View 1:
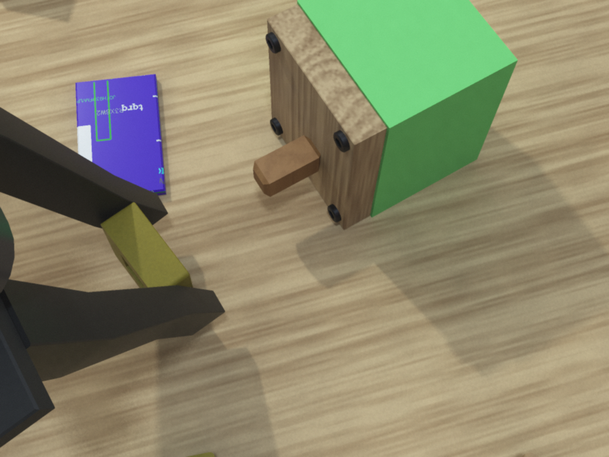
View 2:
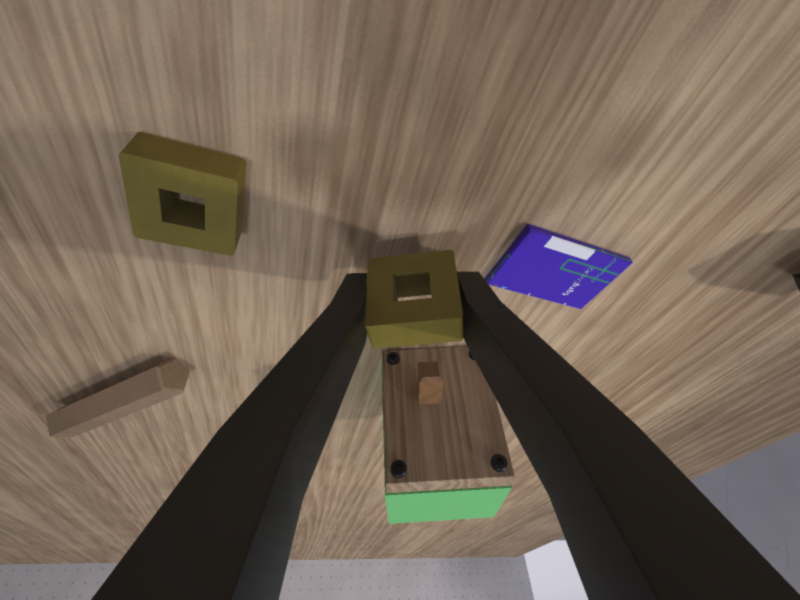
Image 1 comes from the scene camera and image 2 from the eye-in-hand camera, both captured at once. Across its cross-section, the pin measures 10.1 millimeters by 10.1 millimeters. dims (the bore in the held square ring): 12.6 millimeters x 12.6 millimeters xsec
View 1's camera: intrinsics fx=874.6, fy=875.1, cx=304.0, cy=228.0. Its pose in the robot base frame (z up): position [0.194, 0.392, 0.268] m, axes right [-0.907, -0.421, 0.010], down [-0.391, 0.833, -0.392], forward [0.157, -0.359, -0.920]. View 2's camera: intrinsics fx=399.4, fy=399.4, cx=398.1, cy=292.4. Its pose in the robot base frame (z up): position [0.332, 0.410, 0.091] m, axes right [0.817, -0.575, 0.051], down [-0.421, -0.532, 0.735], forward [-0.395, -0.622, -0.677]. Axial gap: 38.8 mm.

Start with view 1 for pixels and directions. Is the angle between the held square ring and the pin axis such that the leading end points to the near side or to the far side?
far side

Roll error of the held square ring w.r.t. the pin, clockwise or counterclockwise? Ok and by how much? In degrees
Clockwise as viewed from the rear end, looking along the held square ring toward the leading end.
3° clockwise

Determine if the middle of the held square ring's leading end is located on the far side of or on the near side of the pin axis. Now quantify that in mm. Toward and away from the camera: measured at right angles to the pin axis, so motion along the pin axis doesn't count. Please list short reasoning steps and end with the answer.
View 1: leading end at (166, 253), pin at (258, 181)
View 2: leading end at (415, 309), pin at (430, 369)
Let g be the gap along the axis, d the offset away from view 1's camera, and s the offset downward in view 1
s ≈ 6.8 mm
In view 1 it looks 37.9 mm out along the axis: 0.98 g + 0.19 d = 37.9
In view 2 it looks 20.6 mm out along the axis: 0.53 g + 0.83 d + 0.2 s = 20.6
Solving: g = 39.0 mm, d = -1.7 mm
Answer: 1.7 mm to the near side

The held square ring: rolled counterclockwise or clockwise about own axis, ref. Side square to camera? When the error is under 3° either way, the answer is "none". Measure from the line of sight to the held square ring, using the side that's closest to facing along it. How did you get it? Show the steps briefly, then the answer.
Across its leading end, its midline runs from (139, 218) to (193, 288)
Square to the camera, that would run from (139, 214) to (193, 291)
So it's rolled about 19° counterclockwise
Answer: counterclockwise

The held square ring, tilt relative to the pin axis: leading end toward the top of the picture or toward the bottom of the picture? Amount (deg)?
7° up

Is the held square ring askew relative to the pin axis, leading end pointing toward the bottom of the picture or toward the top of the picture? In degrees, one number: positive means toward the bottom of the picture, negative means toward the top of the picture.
-7

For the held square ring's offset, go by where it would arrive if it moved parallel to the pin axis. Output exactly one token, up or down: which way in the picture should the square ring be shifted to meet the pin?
up

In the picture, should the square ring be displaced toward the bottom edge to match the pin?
No
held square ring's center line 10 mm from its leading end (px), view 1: (141, 270)
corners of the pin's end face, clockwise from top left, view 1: (252, 168), (263, 184), (263, 193), (253, 177)
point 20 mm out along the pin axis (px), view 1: (206, 208)
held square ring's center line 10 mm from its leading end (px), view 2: (412, 290)
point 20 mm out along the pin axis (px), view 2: (432, 342)
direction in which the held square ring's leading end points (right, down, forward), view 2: [0.14, 0.66, 0.74]
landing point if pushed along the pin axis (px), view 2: (414, 367)
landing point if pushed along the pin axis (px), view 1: (268, 198)
